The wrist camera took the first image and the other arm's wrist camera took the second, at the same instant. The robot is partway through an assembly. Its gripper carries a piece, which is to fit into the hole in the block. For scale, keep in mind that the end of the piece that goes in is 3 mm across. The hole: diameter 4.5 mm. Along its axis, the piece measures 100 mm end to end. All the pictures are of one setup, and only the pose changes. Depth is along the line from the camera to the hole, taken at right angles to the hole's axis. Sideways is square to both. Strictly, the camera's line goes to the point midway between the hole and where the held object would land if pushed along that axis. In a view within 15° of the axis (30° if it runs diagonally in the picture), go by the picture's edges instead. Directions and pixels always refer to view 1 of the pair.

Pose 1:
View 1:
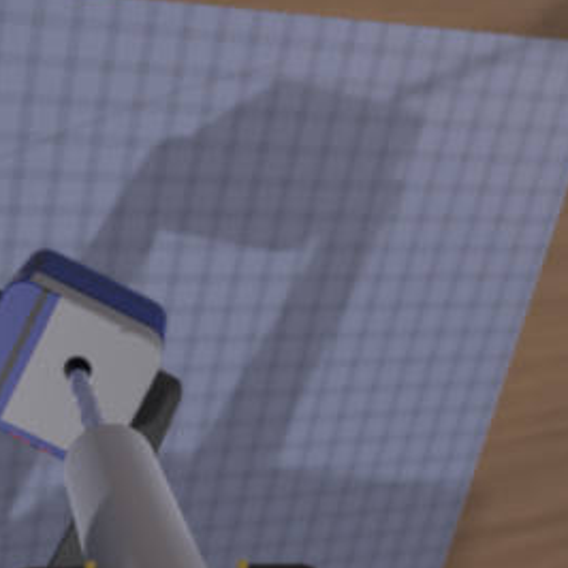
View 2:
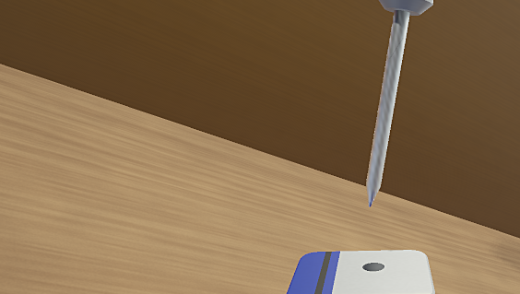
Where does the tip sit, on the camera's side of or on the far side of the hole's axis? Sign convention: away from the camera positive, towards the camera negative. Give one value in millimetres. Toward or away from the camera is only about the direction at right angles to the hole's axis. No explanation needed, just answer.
-3

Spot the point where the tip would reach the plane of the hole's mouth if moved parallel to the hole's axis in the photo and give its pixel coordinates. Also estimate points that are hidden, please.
(83, 350)

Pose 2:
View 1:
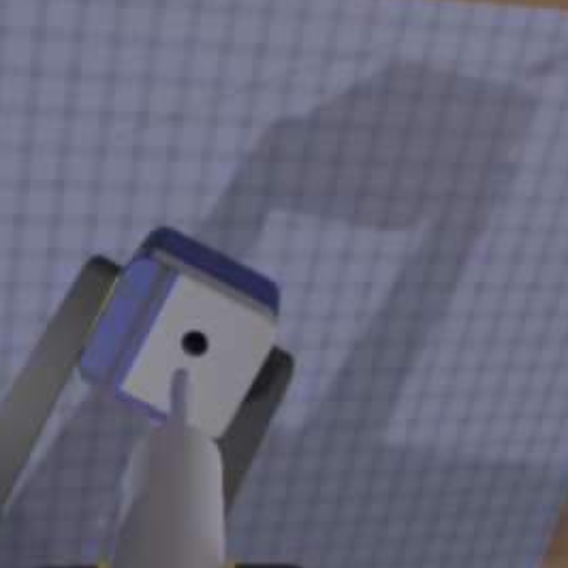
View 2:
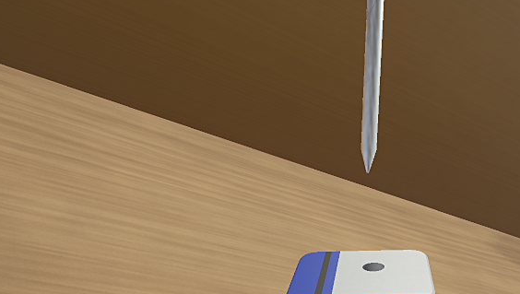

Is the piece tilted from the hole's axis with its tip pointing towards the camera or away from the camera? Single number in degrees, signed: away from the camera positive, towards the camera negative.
+1.7

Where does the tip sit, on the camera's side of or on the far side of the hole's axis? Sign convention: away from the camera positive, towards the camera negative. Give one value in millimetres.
-1

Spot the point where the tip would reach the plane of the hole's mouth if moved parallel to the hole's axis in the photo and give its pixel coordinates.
(194, 335)

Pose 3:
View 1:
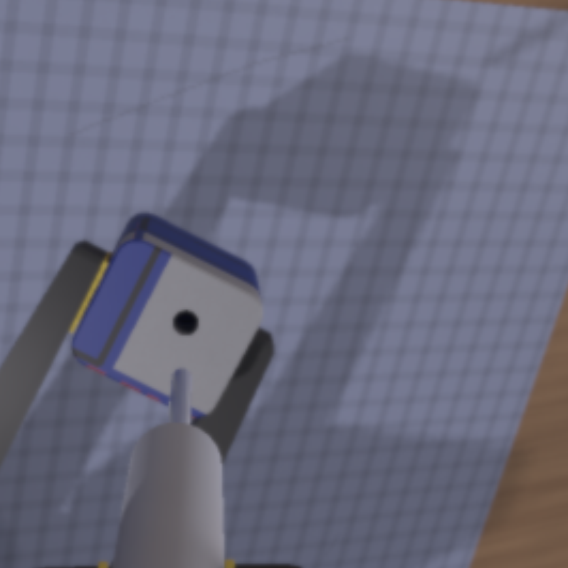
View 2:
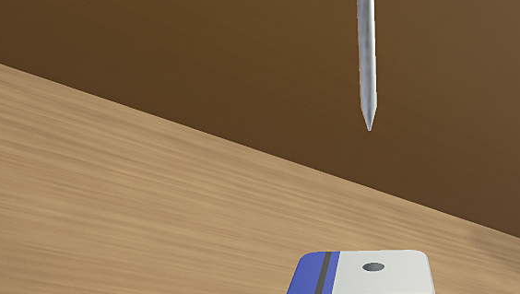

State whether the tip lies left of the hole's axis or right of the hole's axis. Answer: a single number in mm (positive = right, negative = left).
0

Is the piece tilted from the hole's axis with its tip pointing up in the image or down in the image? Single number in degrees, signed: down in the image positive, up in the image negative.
0.0

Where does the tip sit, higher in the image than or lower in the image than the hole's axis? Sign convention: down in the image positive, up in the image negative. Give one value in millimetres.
0

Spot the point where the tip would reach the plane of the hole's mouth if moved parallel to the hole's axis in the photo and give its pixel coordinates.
(185, 322)
